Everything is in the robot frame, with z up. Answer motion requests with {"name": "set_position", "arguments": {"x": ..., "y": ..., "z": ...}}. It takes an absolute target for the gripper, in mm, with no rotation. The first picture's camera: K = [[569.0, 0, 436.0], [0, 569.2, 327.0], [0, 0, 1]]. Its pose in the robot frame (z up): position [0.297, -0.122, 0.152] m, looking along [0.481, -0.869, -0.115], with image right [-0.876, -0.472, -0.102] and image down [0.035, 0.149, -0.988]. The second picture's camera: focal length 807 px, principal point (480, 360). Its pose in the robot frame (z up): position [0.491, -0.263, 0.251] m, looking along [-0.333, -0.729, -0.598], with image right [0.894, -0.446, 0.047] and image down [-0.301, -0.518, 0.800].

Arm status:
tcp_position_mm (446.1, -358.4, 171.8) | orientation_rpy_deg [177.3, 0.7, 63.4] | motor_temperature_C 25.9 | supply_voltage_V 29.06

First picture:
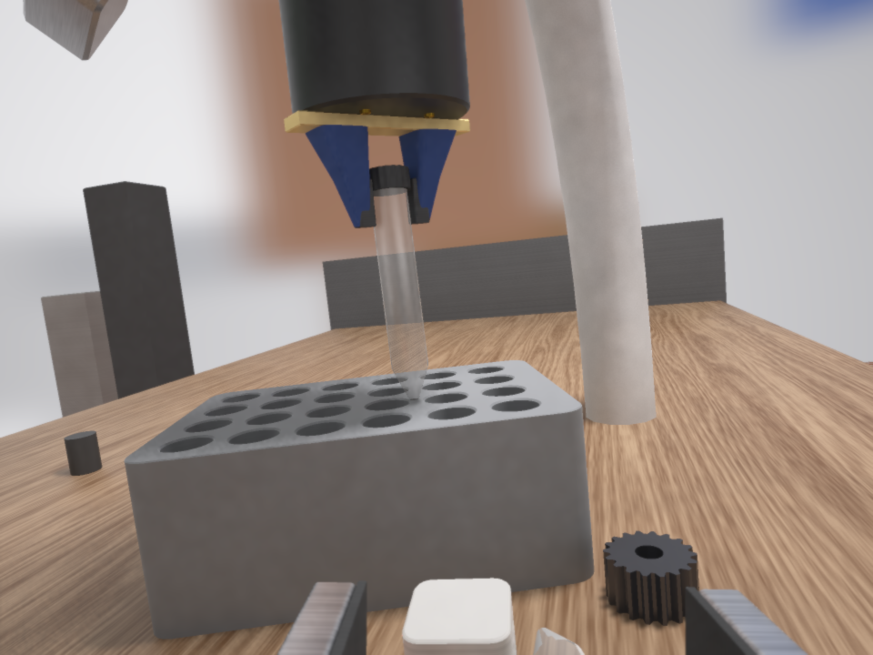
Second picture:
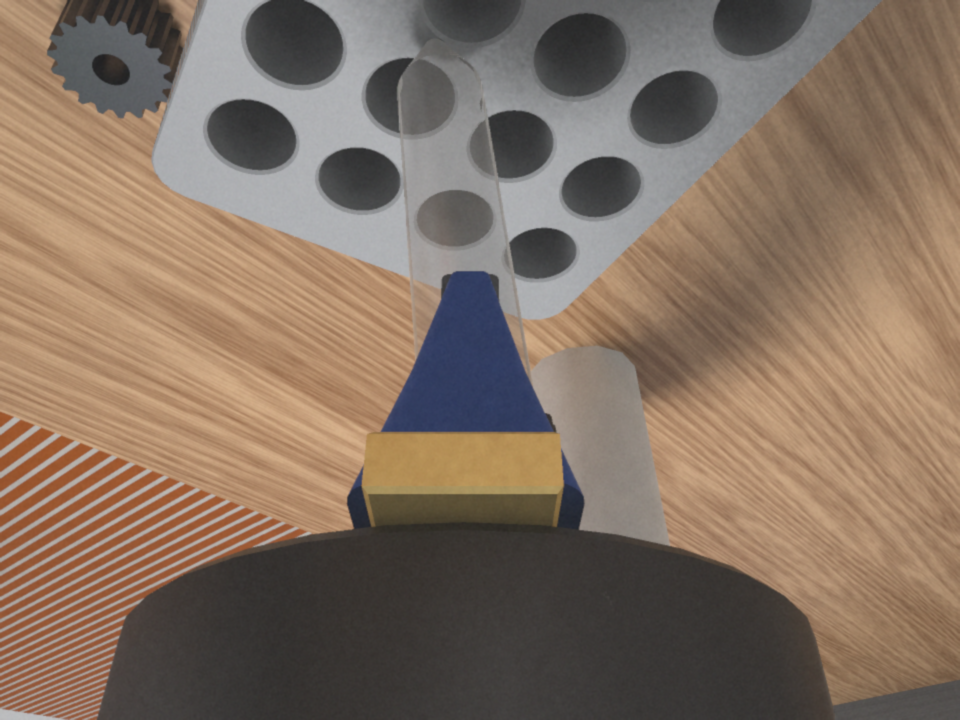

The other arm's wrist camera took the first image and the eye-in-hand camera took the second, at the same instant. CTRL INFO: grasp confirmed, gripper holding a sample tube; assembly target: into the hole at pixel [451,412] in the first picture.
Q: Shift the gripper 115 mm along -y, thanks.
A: {"name": "set_position", "arguments": {"x": 446.1, "y": -473.4, "z": 171.8}}
